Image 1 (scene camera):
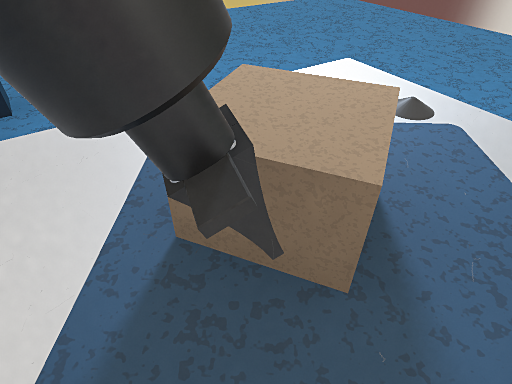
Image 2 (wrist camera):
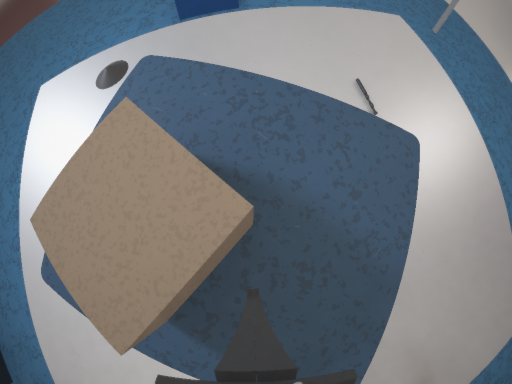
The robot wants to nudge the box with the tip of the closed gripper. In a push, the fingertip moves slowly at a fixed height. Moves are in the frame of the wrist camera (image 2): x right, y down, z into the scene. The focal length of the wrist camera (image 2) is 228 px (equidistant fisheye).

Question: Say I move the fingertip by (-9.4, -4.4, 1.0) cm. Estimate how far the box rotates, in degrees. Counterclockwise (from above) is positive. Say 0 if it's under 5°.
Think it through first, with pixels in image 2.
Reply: The push goes from (253, 291) to (138, 228).
In image 2, it goes mostly left.
The center of mass is at (139, 224). Projected to the push's height, it's at (130, 222).
The push's line passes through the center of mass.
Pushing left, through the center of mass, slides it with almost no turn.
Answer: 0
